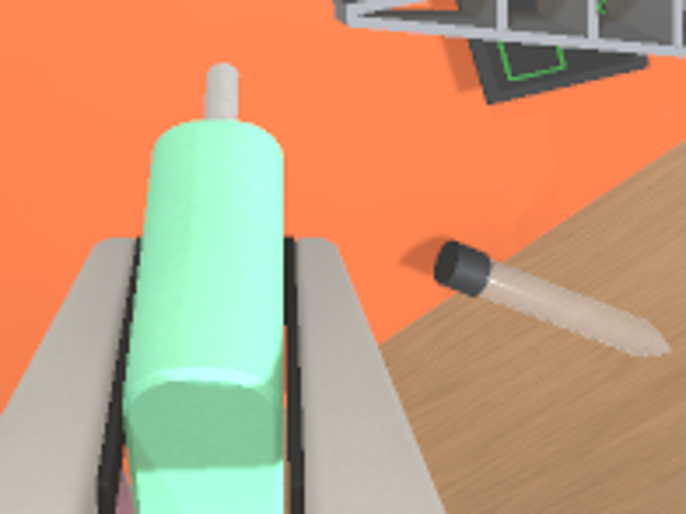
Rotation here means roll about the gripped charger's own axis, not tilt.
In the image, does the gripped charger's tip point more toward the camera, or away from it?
Away
